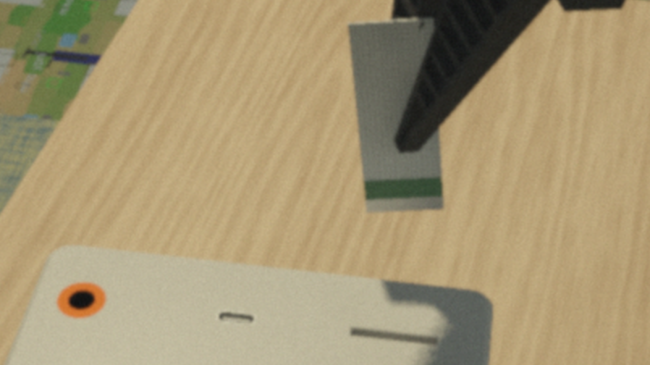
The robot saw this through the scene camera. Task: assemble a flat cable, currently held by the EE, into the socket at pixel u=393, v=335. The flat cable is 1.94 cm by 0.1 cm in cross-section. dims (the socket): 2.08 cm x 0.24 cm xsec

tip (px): [405, 209]
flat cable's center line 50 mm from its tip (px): [391, 38]
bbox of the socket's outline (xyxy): [350, 327, 437, 344]
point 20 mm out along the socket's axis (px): [397, 278]
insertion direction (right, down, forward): [-0.02, 0.72, 0.69]
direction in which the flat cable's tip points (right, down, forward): [0.09, 0.78, 0.62]
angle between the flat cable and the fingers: 20°
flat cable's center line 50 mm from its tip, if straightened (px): [416, 49]
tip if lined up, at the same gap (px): [396, 300]
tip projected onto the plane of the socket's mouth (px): [402, 245]

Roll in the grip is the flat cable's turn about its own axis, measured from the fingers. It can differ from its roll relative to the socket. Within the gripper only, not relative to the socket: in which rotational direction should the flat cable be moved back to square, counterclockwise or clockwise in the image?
Counterclockwise

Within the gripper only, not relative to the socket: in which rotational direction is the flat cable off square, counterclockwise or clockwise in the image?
Clockwise

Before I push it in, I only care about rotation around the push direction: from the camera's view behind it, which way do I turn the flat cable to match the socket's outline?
Clockwise

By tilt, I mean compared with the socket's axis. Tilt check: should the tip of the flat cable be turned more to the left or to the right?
left

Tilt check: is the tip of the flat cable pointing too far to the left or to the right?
right

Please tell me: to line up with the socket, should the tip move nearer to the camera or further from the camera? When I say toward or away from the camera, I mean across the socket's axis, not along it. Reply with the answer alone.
nearer

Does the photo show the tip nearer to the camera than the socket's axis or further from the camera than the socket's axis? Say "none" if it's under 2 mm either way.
further

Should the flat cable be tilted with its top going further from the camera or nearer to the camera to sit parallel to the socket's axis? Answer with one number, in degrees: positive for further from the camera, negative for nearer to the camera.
-5

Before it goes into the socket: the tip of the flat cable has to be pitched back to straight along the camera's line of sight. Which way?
Away from the lens
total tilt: 8°
